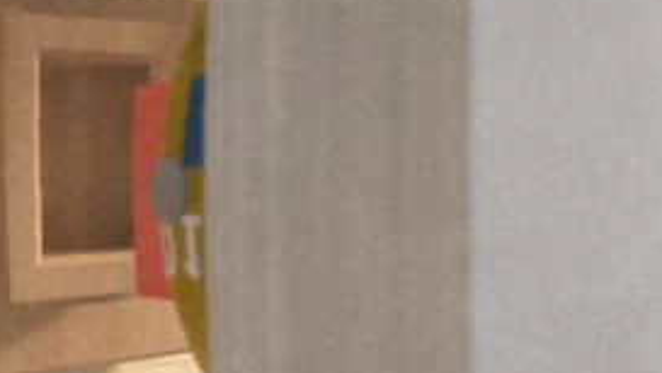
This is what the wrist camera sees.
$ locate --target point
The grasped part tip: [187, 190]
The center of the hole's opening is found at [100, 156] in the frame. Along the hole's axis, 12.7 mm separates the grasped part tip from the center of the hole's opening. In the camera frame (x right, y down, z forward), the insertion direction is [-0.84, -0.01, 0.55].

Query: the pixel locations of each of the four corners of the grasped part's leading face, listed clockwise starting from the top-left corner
[134, 91], [238, 98], [239, 282], [135, 290]

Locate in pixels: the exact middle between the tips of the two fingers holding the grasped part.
[488, 188]

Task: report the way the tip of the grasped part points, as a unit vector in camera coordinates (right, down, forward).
[-0.84, -0.01, 0.55]

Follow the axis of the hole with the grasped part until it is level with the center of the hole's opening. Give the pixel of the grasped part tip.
[126, 191]

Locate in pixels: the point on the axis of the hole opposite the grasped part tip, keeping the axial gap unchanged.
[159, 153]

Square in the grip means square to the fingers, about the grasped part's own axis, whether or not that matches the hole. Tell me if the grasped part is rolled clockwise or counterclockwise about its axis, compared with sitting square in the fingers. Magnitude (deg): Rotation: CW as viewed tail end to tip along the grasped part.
0°

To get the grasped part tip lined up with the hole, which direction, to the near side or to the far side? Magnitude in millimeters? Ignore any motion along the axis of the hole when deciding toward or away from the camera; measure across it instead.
3.4 mm to the near side

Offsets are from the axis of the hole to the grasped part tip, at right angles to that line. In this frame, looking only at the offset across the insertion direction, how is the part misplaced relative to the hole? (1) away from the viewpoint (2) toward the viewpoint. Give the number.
1

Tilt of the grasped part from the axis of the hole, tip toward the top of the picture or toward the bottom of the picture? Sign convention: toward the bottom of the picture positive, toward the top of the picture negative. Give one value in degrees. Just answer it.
0

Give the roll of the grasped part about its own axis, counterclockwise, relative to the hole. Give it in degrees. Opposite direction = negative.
-1

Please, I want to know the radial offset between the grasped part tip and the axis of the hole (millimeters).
5.2

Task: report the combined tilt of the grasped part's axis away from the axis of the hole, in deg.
0
